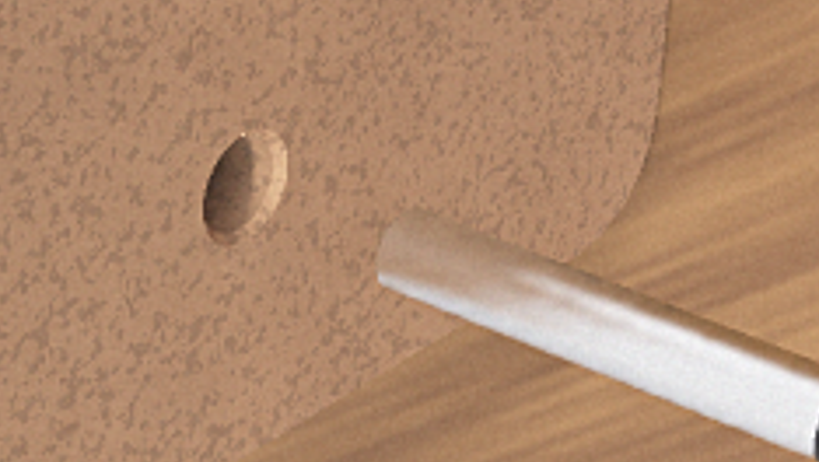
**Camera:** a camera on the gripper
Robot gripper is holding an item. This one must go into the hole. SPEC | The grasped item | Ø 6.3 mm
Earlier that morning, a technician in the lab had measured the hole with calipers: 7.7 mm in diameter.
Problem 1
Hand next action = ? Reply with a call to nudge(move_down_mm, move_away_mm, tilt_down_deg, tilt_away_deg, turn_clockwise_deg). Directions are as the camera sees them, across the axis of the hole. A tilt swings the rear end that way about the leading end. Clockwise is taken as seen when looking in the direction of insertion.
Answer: nudge(0.2, -0.4, 0, 0, 0)
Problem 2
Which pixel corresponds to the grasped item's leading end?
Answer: (397, 245)
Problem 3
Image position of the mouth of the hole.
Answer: (246, 187)
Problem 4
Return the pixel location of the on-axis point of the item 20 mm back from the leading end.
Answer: (632, 338)
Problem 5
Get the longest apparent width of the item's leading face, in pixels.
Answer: 71
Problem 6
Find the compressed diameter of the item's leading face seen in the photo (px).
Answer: 37
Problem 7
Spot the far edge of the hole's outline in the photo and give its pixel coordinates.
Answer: (274, 198)
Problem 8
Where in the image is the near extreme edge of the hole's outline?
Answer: (216, 175)
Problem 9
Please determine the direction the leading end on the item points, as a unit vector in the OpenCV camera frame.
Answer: [-0.90, -0.32, 0.30]
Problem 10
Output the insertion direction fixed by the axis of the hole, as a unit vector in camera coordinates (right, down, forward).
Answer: [-0.90, -0.32, 0.30]
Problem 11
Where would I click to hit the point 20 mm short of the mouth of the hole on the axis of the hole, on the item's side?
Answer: (471, 277)
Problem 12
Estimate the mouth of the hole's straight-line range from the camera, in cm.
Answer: 21.0 cm
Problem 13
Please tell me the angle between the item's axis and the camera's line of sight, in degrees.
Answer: 59
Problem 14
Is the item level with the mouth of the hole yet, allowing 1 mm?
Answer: No
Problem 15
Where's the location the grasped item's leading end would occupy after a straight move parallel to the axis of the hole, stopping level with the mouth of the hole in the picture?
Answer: (249, 186)
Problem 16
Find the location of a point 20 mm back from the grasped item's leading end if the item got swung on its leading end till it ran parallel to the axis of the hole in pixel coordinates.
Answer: (632, 339)
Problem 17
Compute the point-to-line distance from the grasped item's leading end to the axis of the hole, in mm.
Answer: 0.4
